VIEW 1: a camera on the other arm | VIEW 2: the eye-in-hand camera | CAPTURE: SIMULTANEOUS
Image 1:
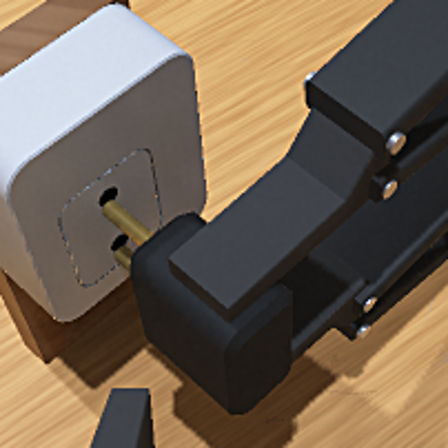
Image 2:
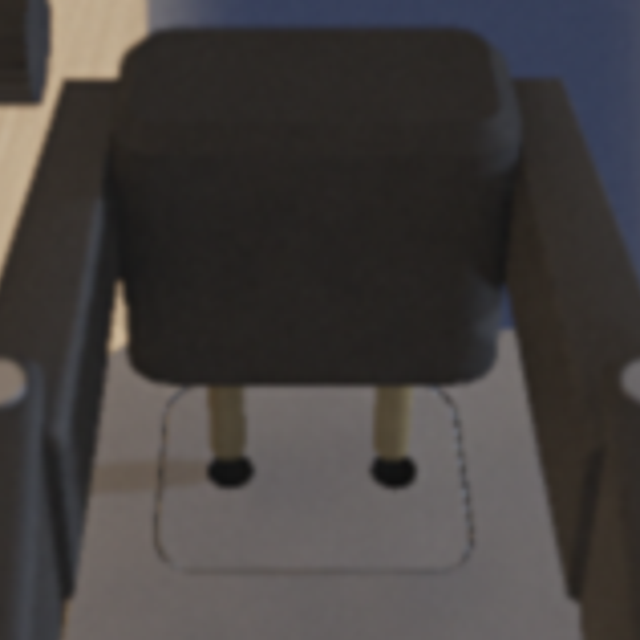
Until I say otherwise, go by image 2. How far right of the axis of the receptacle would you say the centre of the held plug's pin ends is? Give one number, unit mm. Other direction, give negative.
-0.4

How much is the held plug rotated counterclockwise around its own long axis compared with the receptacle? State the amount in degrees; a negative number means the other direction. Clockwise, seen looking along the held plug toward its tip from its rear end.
0

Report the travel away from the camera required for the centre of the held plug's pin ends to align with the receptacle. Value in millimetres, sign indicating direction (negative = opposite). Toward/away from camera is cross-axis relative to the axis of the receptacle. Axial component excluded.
-1.8

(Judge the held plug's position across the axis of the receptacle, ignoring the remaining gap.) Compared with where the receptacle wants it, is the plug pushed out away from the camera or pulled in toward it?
Pushed out
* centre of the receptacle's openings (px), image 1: (114, 220)
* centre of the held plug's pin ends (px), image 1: (113, 230)
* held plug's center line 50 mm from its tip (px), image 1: (259, 356)
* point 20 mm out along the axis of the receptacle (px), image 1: (170, 268)
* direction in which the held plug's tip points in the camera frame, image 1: [-0.72, -0.62, 0.31]
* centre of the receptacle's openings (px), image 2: (312, 470)
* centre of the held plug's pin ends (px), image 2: (309, 447)
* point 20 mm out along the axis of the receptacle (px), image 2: (314, 343)
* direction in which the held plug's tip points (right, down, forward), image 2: [0.00, 0.85, 0.53]
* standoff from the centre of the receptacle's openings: 1.8 mm
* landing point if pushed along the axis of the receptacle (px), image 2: (309, 458)
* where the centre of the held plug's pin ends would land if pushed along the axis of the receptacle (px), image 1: (108, 225)
